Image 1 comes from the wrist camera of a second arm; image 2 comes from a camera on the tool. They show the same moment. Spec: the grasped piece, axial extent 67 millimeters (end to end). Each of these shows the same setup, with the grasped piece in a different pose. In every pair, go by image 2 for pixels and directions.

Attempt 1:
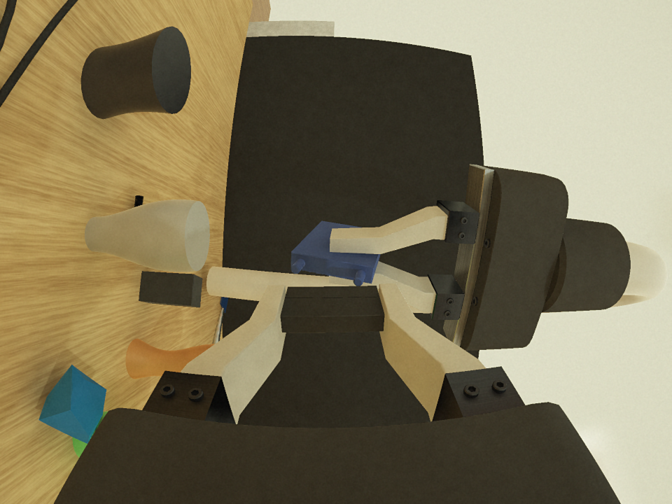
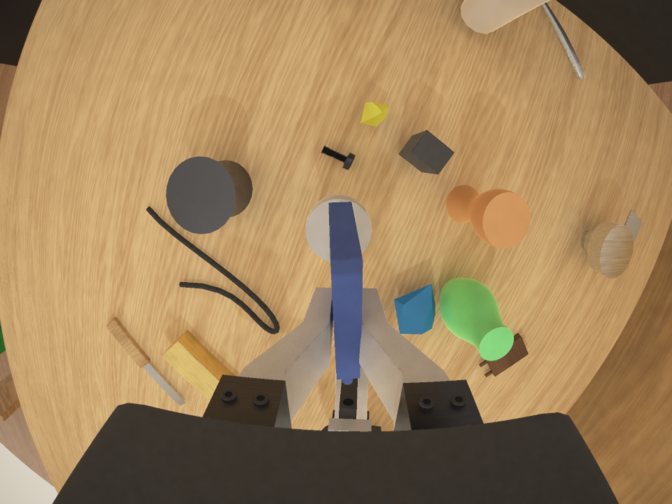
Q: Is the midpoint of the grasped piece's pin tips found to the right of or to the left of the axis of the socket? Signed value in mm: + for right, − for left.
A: -2

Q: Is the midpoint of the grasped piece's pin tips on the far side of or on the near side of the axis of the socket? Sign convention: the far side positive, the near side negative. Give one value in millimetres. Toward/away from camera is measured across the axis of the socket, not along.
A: 3

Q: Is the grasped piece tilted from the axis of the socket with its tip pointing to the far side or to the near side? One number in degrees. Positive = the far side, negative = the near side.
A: 15

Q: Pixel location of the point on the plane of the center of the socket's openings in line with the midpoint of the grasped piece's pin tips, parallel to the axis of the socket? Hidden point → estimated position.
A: [345, 376]

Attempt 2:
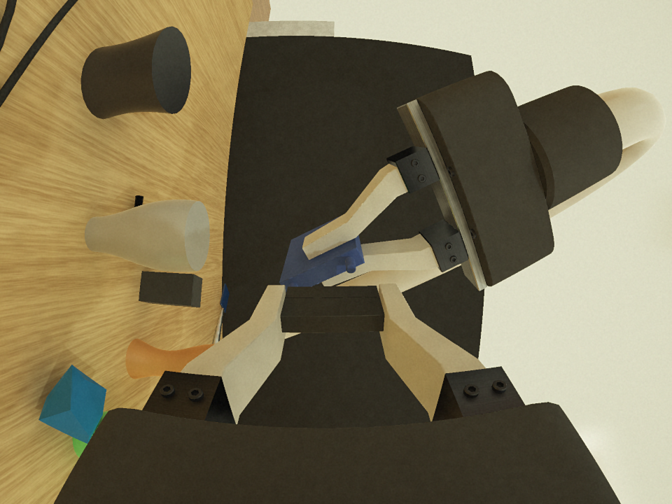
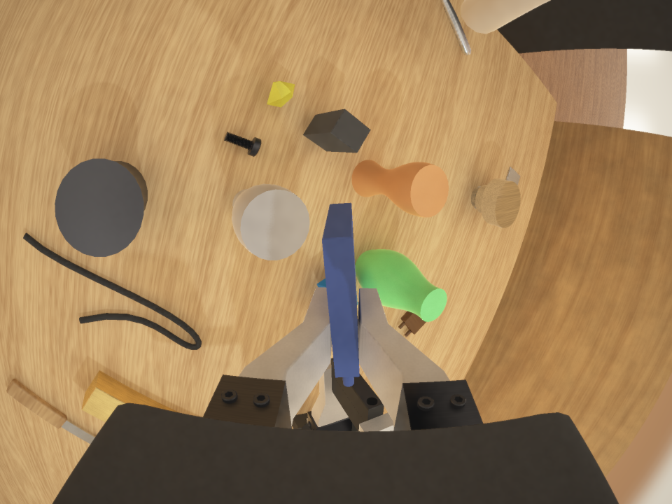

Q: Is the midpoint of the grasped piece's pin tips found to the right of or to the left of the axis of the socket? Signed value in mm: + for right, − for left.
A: -3

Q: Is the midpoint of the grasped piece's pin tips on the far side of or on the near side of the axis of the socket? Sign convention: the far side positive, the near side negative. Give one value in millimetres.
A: 4

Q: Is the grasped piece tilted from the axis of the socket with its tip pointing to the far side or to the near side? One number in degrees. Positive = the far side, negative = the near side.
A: 2

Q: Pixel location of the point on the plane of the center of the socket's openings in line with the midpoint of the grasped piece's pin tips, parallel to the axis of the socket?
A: [348, 373]

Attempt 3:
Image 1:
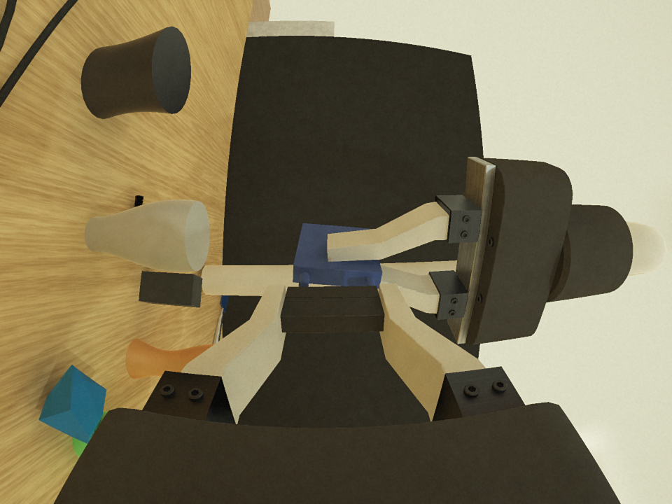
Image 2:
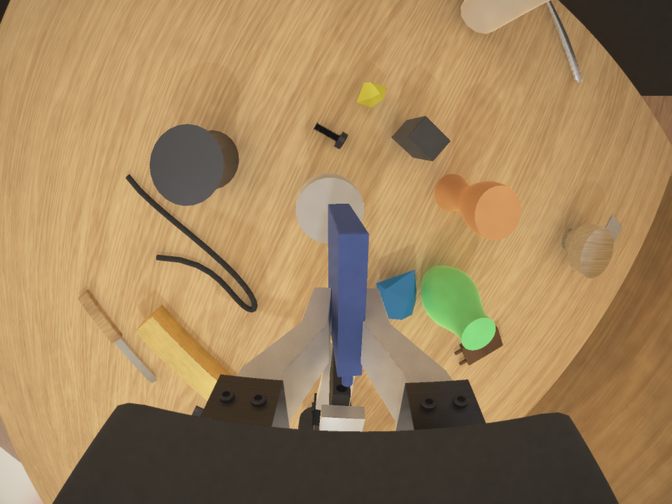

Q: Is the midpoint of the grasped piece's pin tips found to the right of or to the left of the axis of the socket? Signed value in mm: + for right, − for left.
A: 0

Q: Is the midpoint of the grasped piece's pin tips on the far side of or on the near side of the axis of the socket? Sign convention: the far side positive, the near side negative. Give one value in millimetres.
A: -2

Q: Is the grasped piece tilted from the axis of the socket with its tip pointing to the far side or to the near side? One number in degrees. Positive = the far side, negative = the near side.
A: 1

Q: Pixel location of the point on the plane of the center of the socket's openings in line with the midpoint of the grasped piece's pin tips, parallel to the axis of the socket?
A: [341, 368]

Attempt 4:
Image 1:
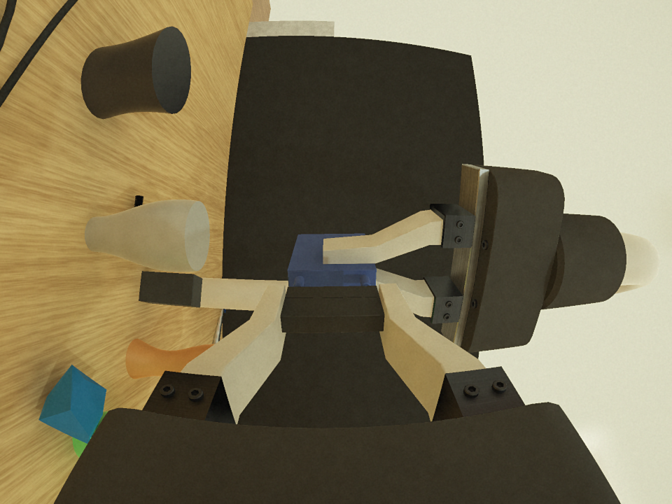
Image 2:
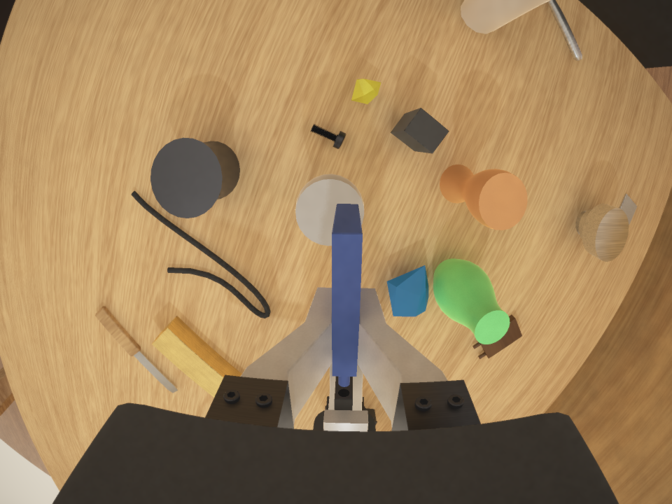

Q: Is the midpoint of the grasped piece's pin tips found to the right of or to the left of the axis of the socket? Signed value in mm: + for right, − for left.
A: 0

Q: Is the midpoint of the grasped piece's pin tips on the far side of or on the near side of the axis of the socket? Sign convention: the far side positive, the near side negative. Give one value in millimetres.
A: 0

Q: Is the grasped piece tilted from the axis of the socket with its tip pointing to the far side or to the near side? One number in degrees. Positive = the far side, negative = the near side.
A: 0

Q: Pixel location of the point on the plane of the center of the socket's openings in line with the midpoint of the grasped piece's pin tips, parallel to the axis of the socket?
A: [344, 369]
